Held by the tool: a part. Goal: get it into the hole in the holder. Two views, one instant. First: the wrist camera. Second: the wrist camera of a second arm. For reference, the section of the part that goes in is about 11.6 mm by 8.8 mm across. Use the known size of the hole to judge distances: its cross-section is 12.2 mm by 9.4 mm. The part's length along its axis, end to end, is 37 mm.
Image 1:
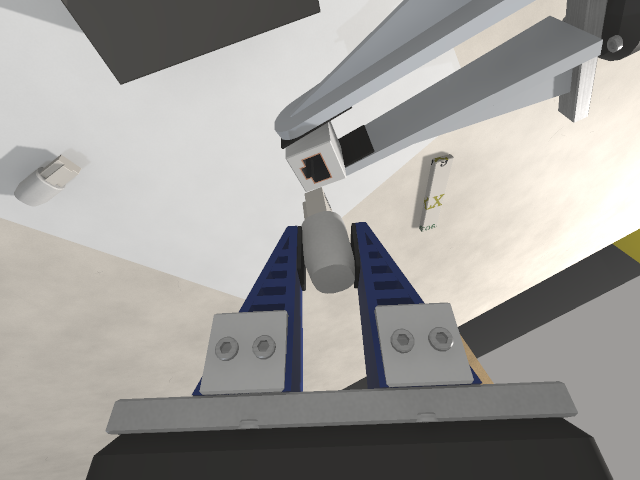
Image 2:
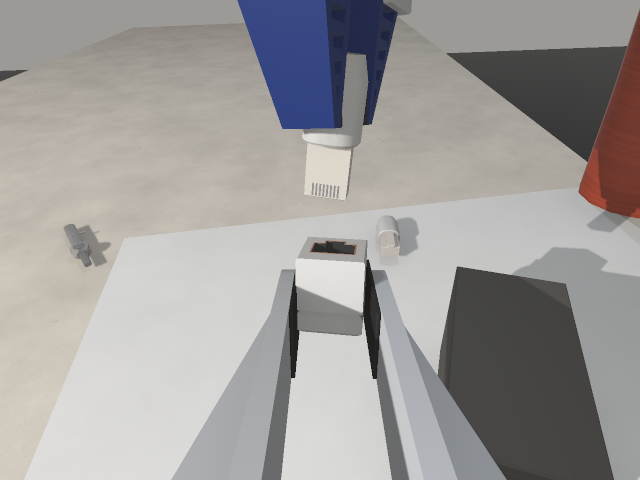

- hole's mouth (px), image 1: (317, 168)
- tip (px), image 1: (318, 201)
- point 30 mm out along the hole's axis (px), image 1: (322, 225)
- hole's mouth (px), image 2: (333, 248)
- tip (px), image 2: (326, 194)
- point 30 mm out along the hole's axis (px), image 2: (335, 143)
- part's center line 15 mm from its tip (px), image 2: (331, 141)
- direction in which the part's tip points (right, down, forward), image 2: [-0.08, 0.89, 0.45]
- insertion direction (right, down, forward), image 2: [-0.01, 0.94, 0.35]
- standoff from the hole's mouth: 15.7 mm
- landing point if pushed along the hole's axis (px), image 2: (326, 246)
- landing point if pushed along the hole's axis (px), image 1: (316, 174)
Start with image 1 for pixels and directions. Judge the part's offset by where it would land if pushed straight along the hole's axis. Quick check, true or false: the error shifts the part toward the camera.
False
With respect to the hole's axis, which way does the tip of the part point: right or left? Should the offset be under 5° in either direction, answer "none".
none
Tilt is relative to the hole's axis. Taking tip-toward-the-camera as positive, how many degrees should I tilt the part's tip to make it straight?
7 degrees
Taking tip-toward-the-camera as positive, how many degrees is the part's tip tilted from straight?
-7 degrees
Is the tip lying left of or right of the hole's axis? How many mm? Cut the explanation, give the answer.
left, 0.5 mm
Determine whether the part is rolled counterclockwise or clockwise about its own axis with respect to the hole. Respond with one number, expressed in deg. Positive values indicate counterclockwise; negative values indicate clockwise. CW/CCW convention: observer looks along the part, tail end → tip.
-2
